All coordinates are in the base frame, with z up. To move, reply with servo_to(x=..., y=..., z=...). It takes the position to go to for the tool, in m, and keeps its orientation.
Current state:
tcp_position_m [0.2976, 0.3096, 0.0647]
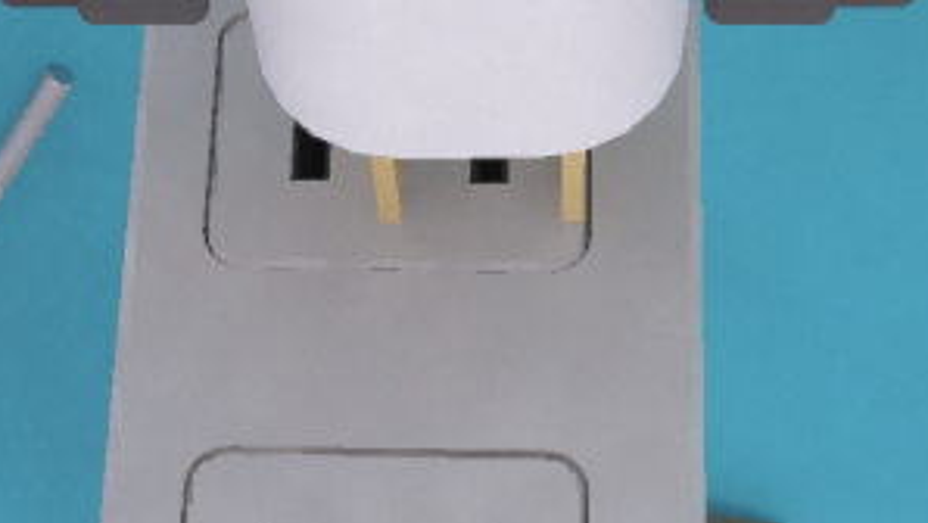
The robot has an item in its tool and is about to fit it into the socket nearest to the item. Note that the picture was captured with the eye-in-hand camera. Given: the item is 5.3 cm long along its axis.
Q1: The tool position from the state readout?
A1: [0.2976, 0.3096, 0.0647]
